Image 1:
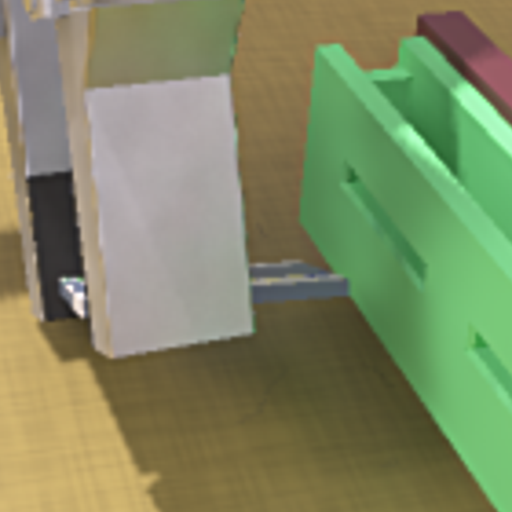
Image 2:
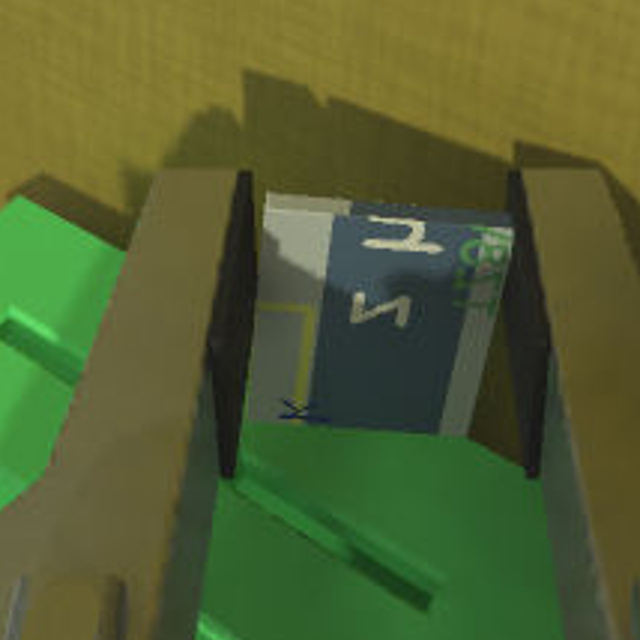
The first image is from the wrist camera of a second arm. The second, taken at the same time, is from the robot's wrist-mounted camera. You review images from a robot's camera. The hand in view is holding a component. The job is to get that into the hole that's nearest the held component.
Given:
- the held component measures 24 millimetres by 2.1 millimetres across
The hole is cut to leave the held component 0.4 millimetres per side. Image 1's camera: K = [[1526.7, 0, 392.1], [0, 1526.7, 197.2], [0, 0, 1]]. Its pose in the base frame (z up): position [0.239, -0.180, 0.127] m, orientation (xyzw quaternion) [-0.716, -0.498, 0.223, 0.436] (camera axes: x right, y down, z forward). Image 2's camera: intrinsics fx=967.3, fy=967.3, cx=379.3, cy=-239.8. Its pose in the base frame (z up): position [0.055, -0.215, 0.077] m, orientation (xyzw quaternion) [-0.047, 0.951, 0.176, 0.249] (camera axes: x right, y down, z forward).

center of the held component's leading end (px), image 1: [323, 277]
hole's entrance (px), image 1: [381, 223]
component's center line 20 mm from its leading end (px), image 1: [167, 289]
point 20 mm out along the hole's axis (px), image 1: [233, 244]
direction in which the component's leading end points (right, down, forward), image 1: [0.95, -0.06, 0.30]
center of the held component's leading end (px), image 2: [356, 420]
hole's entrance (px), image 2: [327, 526]
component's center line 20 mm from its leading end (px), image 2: [377, 296]
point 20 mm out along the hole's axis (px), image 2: [323, 394]
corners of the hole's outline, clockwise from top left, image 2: [241, 455], [439, 578], [426, 608], [225, 479]
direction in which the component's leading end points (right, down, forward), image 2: [-0.11, 0.90, 0.41]
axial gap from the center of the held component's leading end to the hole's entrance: 7.5 mm
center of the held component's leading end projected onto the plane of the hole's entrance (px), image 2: [357, 466]
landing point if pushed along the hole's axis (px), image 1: [376, 268]
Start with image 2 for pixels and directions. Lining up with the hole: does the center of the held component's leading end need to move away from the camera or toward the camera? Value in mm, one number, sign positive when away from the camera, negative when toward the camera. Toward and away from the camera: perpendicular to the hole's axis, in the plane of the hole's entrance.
-5.9
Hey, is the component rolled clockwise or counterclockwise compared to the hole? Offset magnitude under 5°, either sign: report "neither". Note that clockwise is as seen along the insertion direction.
counterclockwise
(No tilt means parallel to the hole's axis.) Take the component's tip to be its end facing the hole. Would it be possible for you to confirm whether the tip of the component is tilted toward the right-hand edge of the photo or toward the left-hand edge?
It is tilted toward the left-hand edge.
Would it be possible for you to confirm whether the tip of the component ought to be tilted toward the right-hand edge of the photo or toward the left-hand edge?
It ought to be tilted toward the right-hand edge.
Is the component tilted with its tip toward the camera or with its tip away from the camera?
It's tilted 4.0° with its tip away from the camera.
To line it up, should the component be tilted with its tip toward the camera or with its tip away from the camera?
Tilt it 4.0° with its tip toward the camera.
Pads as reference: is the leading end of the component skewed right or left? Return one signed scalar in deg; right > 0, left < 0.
-6.5
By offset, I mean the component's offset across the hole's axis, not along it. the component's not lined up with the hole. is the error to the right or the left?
to the right
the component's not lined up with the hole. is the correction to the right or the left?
to the left
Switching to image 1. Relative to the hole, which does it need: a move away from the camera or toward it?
toward
